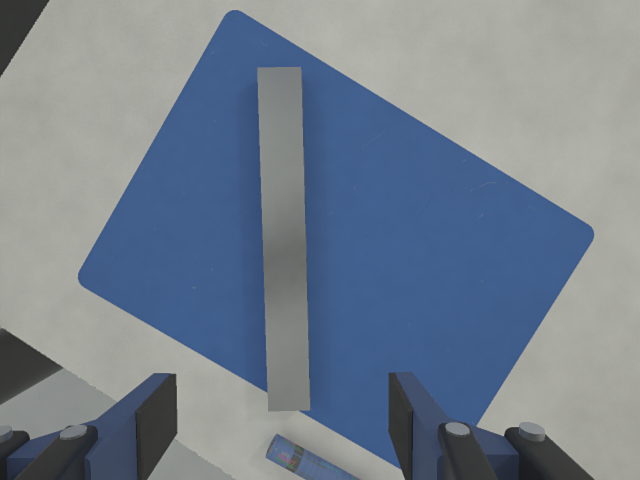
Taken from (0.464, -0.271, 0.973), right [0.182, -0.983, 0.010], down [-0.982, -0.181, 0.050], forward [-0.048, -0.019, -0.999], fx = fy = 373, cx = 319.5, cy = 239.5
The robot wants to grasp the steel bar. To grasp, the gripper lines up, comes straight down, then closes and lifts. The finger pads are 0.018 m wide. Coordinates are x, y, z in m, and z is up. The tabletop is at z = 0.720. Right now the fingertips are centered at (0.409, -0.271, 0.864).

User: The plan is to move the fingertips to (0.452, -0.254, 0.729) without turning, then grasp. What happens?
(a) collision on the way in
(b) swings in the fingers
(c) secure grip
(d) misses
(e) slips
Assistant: c
